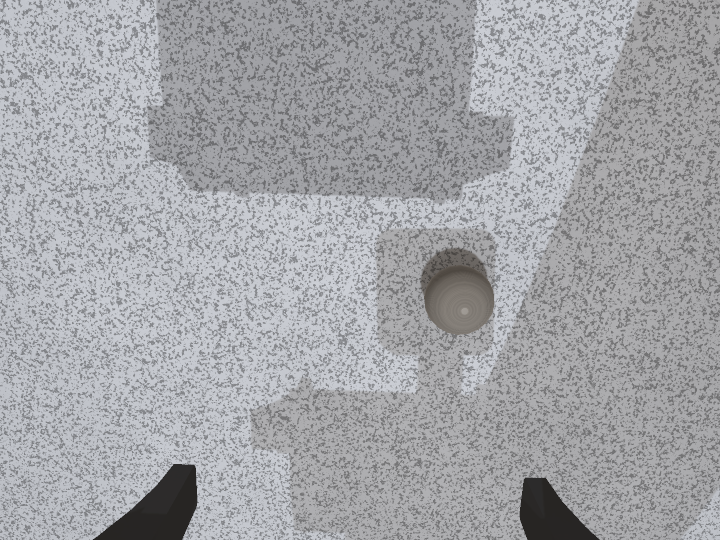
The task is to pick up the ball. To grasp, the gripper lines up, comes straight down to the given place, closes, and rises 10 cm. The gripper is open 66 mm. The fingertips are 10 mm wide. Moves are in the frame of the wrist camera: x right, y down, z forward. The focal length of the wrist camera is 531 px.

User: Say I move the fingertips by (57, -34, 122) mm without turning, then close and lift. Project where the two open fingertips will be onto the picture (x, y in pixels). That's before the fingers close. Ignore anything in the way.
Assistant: (413, 291) and (566, 296)

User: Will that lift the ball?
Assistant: Yes.

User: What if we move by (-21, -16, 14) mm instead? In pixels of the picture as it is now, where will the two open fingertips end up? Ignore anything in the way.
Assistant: (124, 388) and (412, 399)

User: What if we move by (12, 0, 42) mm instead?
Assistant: (283, 423) and (517, 432)

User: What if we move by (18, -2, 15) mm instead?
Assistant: (292, 451) and (579, 462)

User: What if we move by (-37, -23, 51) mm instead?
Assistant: (123, 337) and (344, 345)

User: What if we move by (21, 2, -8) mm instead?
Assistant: (296, 508) and (646, 522)
